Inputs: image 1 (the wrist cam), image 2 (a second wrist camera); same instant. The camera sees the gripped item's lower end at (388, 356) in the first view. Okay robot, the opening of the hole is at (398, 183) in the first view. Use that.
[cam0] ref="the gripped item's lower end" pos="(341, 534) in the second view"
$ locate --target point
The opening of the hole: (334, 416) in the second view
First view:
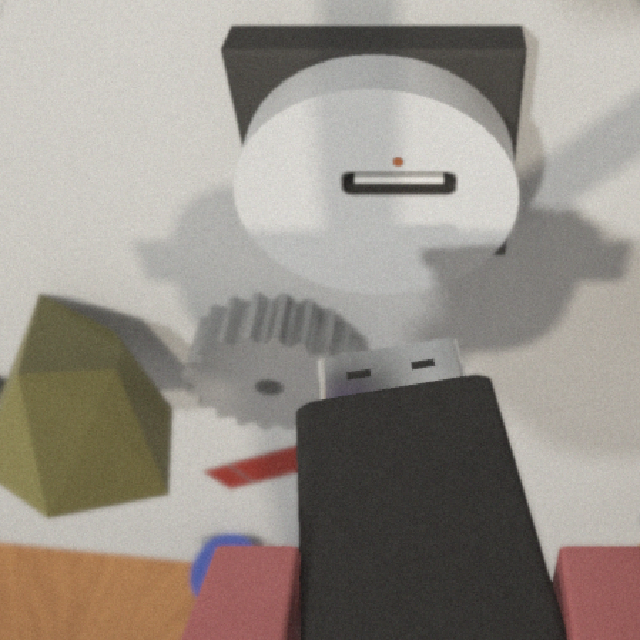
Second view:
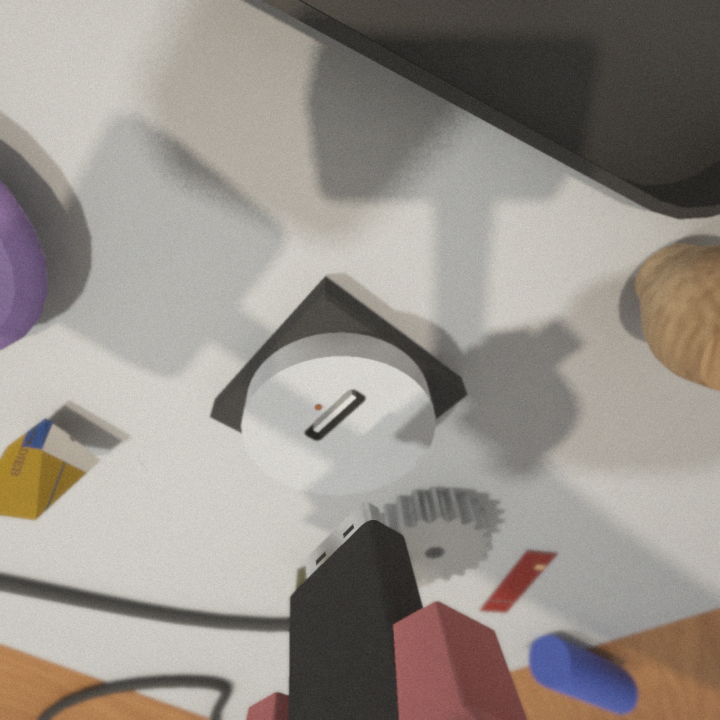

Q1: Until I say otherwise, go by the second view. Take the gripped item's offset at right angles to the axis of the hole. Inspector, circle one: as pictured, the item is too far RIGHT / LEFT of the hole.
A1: Right
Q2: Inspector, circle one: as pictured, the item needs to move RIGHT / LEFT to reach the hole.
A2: Left
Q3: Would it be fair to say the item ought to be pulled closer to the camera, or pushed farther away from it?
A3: pulled
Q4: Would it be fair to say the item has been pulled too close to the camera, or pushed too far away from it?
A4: pushed
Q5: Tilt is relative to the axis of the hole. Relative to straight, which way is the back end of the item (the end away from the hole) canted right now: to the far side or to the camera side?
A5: Camera side
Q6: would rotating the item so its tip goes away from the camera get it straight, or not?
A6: no
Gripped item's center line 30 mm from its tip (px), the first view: (423, 582)
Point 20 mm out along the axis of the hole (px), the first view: (394, 267)
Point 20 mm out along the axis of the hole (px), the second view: (335, 474)
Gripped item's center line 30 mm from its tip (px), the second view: (359, 680)
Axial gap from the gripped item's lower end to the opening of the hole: 35.1 mm
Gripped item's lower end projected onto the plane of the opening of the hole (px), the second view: (338, 420)
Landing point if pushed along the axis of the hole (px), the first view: (396, 190)
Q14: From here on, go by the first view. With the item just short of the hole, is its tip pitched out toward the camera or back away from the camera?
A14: Back away from the camera
